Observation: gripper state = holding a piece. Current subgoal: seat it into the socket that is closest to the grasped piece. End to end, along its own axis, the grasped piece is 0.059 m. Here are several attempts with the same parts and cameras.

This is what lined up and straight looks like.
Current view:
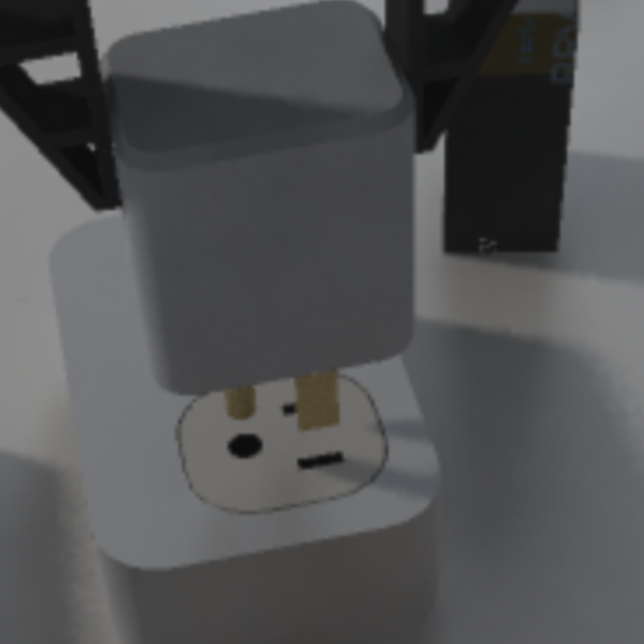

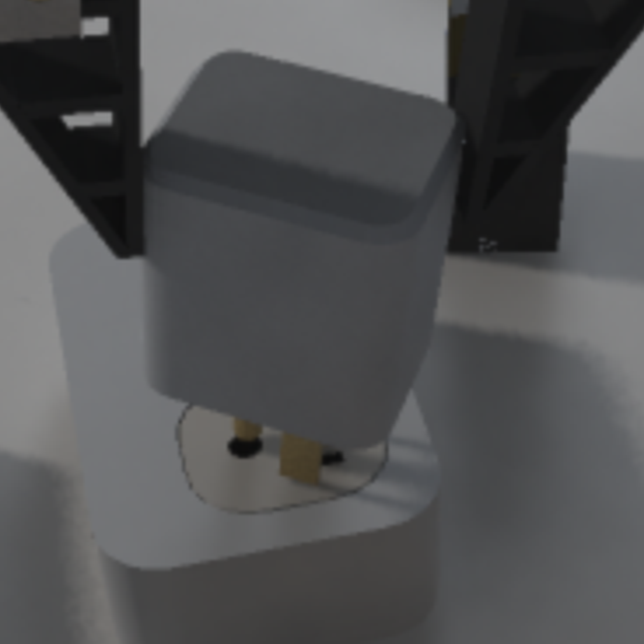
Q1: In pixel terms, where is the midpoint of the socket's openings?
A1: [281, 439]

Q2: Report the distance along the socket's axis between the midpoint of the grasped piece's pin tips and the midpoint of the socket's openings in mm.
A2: 1 mm

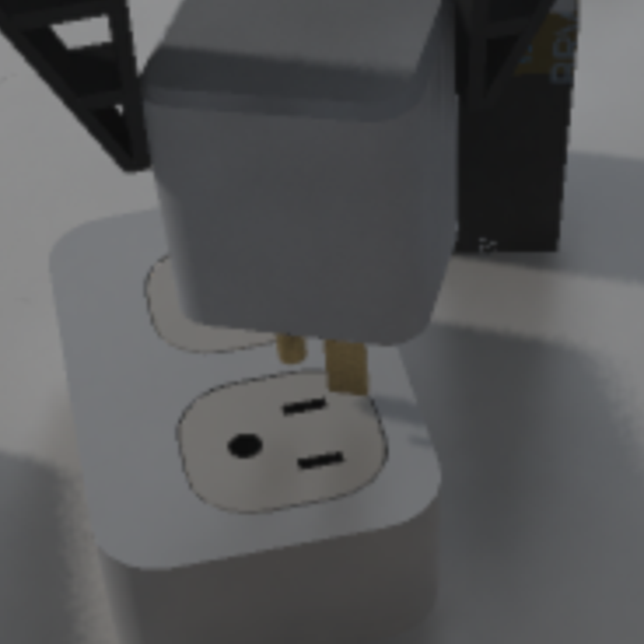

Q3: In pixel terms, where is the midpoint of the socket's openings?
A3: [281, 439]

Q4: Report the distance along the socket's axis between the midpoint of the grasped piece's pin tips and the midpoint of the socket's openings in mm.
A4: 7 mm

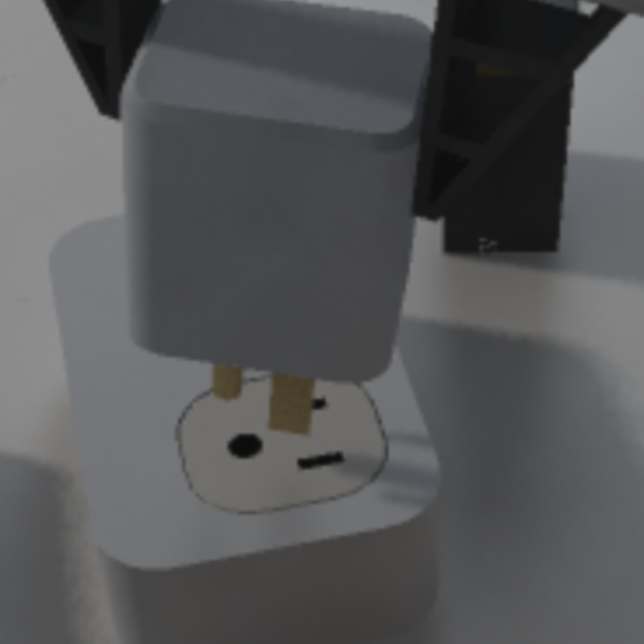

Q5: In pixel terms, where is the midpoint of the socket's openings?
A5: [281, 439]

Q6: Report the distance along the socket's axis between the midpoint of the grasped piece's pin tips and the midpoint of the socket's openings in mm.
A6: 10 mm

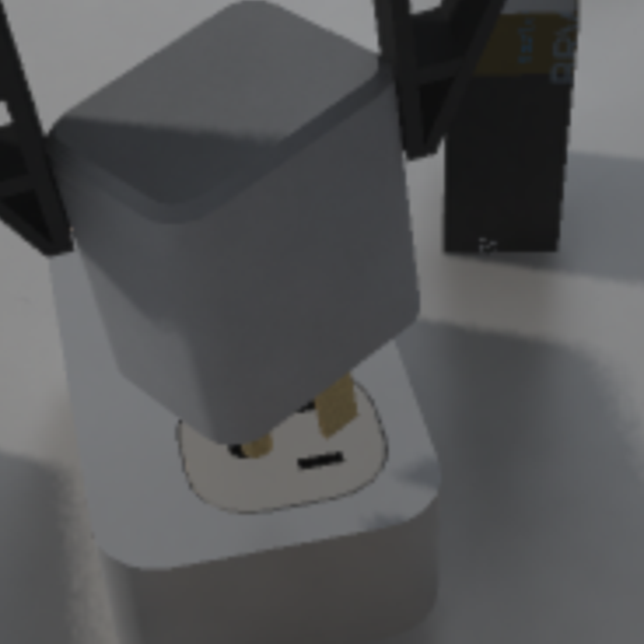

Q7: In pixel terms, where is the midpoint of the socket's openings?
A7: [281, 439]

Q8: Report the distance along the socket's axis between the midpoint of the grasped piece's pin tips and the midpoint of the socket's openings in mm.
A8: 11 mm

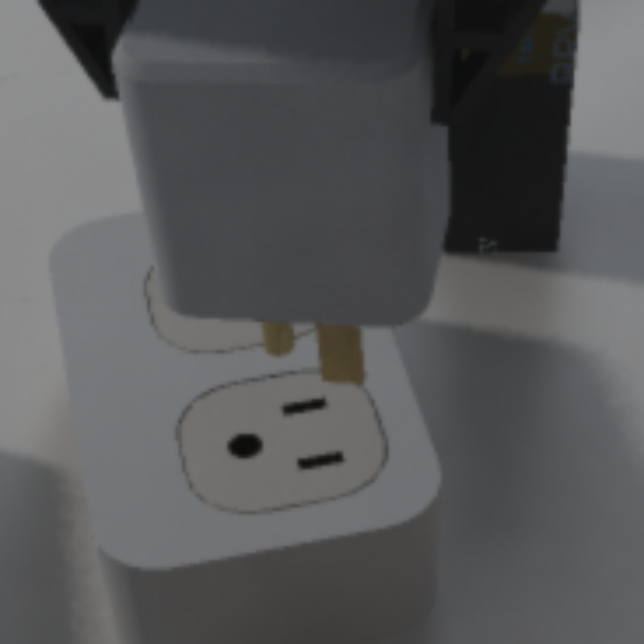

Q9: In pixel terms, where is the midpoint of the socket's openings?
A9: [281, 439]

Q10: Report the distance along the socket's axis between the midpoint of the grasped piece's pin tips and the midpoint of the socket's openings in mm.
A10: 18 mm

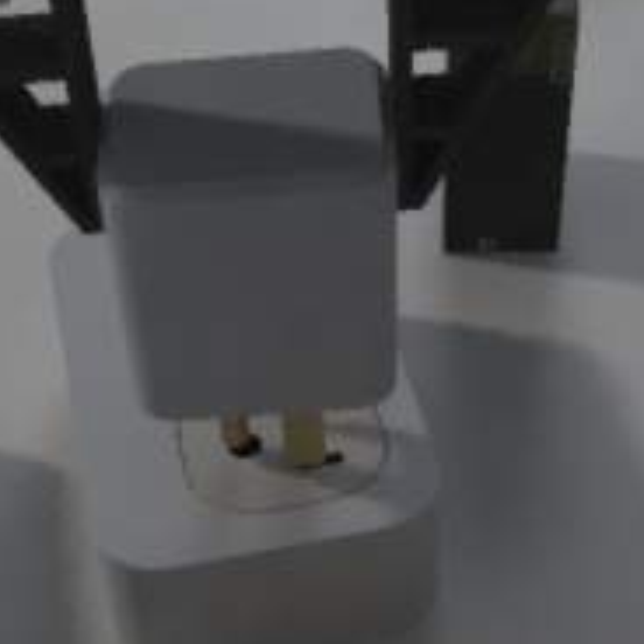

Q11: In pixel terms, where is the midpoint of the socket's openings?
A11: [281, 439]

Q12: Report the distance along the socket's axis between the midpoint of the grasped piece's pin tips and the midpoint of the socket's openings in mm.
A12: 3 mm

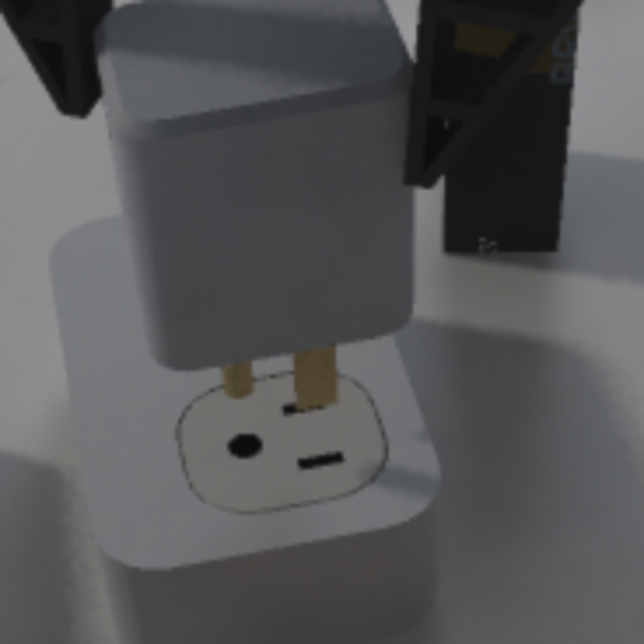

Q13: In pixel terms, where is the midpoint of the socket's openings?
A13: [281, 439]

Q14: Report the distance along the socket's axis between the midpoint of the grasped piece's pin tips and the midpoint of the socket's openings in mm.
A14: 12 mm
